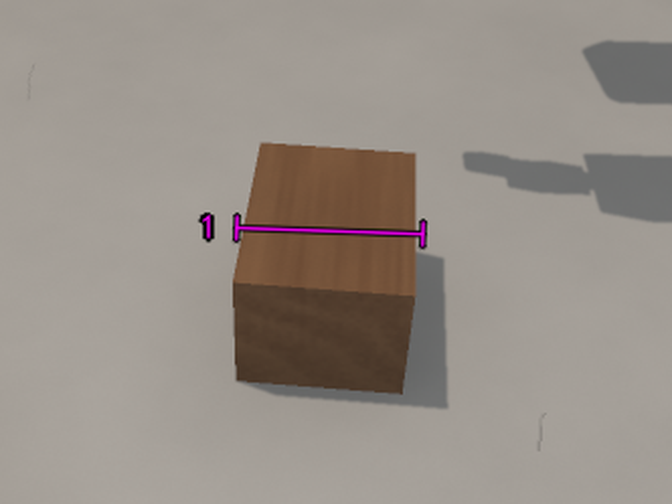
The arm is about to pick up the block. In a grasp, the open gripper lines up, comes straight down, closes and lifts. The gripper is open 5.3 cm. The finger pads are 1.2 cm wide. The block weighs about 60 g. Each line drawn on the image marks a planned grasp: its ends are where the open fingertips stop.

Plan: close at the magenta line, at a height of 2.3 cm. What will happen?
It's held firmly, and lifts cleanly.
